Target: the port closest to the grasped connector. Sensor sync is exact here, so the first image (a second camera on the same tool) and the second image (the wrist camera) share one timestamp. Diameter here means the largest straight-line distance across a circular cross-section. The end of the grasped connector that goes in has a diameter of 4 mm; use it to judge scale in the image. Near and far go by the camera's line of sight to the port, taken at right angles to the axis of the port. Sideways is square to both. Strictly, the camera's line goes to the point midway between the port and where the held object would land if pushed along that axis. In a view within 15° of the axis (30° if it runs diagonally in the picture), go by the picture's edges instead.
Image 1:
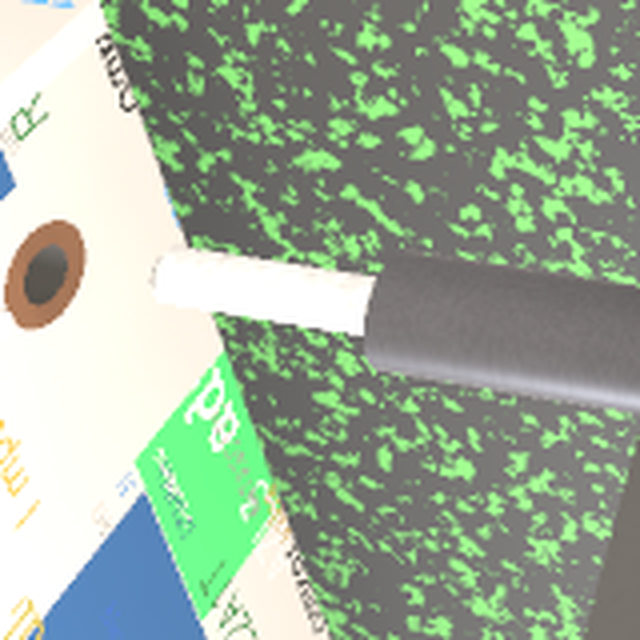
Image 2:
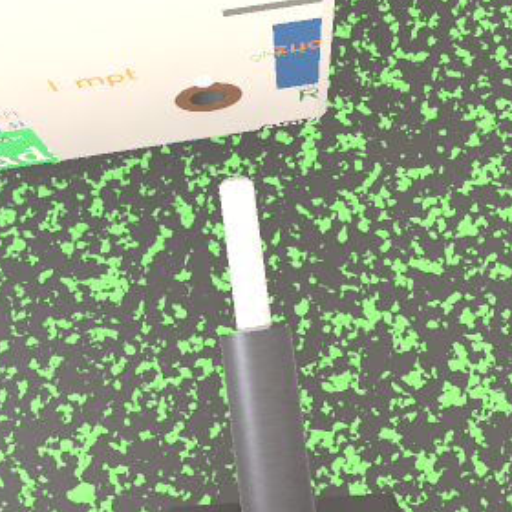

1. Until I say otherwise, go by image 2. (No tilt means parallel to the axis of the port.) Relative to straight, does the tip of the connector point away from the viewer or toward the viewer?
toward
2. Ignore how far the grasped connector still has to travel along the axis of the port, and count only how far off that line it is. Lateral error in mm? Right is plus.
1.6 mm
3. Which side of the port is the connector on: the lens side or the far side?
the far side
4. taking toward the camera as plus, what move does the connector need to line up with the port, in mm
+1.1 mm
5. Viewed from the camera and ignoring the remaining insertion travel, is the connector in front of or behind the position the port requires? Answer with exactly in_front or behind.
behind
